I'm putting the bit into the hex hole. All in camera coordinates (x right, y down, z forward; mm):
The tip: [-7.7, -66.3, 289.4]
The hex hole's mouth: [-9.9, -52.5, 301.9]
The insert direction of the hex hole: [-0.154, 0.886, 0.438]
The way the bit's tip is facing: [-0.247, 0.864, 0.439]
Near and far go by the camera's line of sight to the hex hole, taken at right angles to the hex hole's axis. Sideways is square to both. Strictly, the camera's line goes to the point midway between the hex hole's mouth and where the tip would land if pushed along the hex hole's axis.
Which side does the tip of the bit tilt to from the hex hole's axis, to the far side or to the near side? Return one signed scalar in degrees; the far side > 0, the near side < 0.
1
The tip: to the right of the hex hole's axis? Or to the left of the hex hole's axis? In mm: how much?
Left, 0.6 mm
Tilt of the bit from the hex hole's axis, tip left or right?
Left
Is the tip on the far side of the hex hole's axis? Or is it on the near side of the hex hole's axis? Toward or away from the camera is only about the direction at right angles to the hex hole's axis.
Near side
